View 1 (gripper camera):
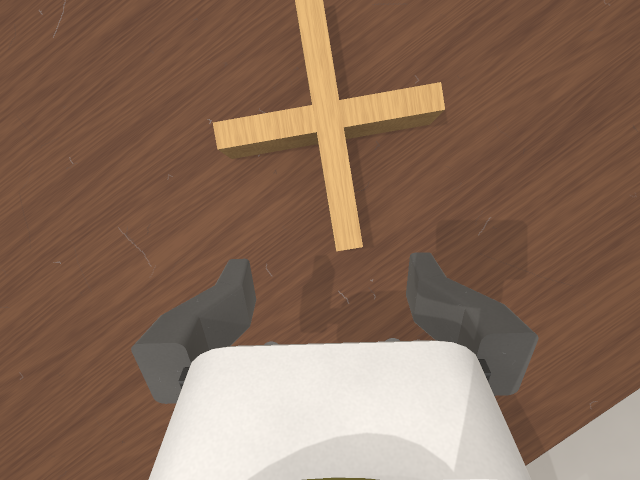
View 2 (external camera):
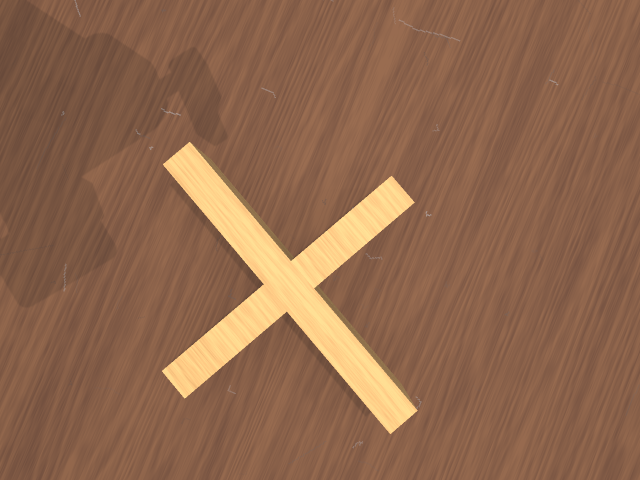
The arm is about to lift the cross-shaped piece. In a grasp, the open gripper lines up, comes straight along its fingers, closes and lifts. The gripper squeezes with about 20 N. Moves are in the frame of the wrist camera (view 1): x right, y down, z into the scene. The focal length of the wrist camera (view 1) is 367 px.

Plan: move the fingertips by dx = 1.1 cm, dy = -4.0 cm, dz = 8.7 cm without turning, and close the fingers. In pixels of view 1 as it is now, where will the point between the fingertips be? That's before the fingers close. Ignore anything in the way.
[343, 203]

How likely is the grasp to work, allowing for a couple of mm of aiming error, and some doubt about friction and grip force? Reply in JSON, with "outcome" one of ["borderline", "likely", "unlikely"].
{"outcome": "likely"}
